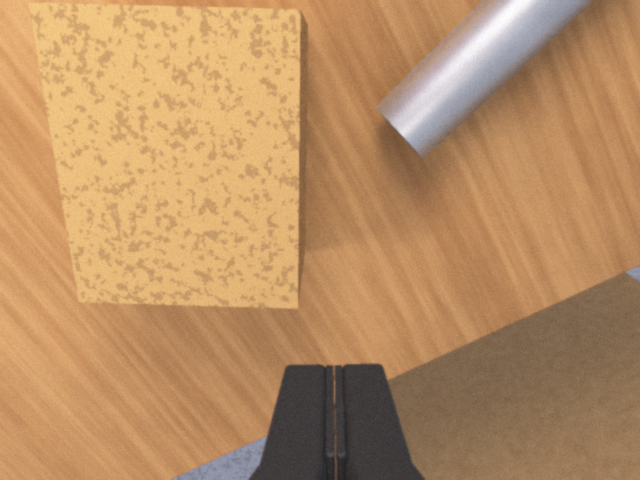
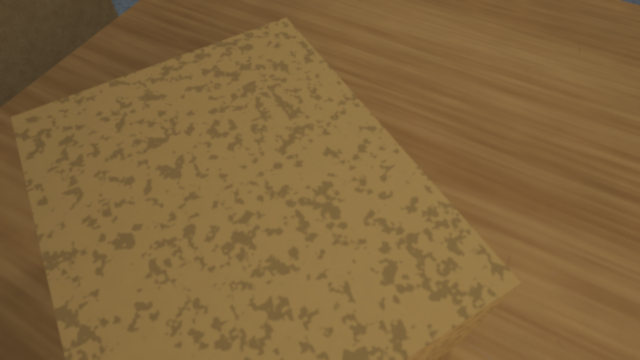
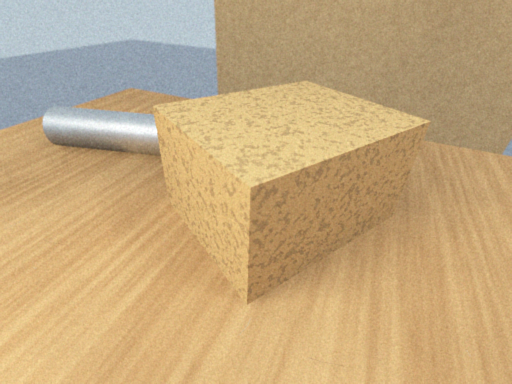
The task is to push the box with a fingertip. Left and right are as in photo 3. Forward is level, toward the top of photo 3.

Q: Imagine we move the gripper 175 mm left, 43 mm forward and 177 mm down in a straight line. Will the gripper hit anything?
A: Yes.
